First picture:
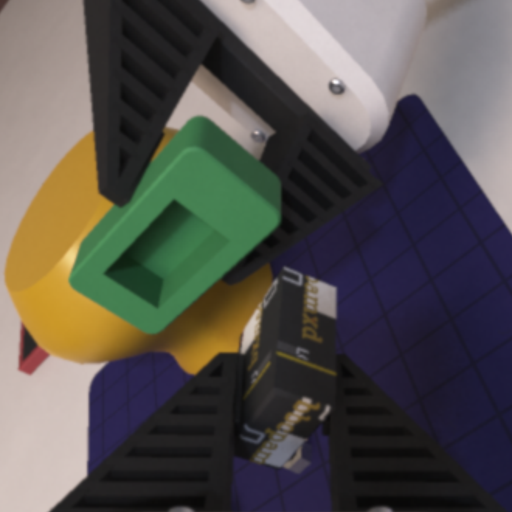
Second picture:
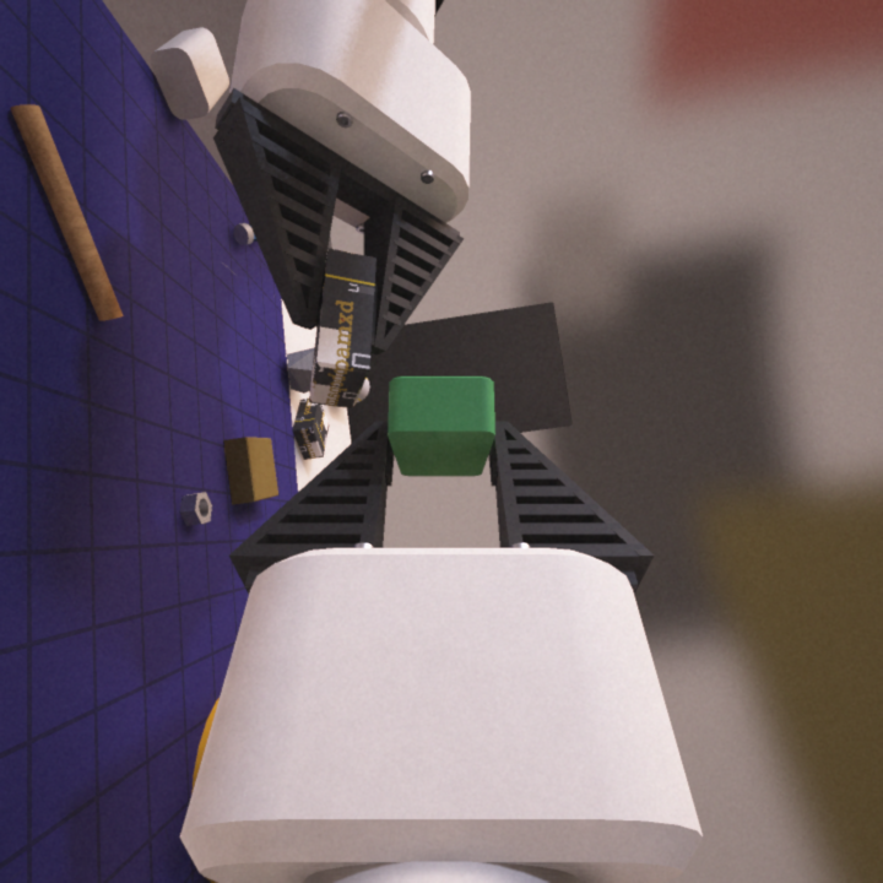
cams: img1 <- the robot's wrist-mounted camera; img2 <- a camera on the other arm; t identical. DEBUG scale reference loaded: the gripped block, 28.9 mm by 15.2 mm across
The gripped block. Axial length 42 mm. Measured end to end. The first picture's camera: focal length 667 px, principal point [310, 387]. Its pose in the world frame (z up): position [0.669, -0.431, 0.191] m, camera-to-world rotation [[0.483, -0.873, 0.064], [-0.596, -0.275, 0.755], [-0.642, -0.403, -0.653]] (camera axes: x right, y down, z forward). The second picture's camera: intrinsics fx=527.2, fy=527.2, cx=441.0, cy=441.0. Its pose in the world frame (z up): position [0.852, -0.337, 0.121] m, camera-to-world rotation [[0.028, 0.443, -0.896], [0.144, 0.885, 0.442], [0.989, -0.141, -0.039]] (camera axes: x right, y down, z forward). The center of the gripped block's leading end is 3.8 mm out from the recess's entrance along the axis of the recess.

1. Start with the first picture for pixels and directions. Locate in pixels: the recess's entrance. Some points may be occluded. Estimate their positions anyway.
[165, 257]

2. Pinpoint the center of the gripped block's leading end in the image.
[286, 310]

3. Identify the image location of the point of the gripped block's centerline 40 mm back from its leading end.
[277, 428]

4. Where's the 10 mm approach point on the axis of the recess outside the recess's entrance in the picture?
[160, 282]

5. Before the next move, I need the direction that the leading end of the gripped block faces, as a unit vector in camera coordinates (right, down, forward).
[0.03, -0.77, 0.64]

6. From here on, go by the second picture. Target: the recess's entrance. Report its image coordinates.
[441, 412]

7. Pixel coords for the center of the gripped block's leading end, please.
[337, 389]

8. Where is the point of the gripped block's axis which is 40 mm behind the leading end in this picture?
[345, 283]

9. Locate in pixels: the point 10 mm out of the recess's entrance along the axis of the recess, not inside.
[441, 384]

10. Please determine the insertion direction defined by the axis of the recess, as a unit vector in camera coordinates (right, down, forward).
[0.00, 0.96, -0.28]

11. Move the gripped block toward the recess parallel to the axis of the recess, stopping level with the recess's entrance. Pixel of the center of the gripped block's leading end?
[336, 400]

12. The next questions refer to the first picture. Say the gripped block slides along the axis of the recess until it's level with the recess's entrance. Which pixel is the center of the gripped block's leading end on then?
[286, 301]

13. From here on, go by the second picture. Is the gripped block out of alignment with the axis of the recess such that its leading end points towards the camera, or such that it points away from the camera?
towards

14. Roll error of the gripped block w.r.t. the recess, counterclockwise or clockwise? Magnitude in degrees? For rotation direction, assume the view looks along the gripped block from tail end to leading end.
counterclockwise, 18°

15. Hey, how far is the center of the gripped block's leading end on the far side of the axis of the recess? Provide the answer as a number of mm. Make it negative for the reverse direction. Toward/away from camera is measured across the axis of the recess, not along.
-8

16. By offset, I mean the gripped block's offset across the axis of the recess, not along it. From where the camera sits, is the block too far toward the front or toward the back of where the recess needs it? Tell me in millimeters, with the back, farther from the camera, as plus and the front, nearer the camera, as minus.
-8 mm

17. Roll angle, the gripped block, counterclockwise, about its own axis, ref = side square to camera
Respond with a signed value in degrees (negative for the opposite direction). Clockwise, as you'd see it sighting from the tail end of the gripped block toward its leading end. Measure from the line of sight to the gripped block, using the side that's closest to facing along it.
+5

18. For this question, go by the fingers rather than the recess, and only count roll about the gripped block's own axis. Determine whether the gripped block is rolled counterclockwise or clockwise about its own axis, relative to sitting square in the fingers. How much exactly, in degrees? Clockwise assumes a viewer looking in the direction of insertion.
clockwise, 25°

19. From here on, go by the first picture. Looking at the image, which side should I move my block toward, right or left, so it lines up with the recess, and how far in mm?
Left, 33 mm
